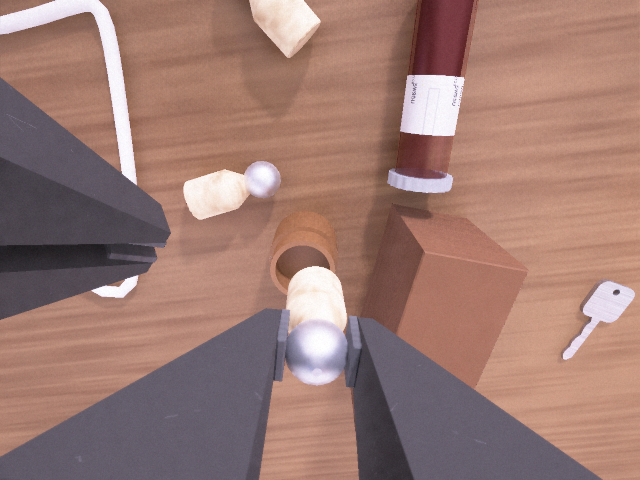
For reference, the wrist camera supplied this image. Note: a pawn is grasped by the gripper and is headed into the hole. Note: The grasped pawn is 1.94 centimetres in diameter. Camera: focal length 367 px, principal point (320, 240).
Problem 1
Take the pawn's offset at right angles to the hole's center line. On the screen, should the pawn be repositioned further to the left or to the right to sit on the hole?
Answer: It should be repositioned further to the left.

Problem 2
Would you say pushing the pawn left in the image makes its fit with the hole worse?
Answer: No

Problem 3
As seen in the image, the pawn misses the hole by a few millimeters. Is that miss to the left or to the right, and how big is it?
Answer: To the right, 5.3 mm

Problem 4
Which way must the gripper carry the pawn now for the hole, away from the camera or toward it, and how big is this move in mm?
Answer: Away from the camera, 6.7 mm.

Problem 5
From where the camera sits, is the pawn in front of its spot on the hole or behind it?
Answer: in front

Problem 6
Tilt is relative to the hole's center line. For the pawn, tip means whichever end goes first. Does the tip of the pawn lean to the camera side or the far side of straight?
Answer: It leans to the far side, by 2.0°.
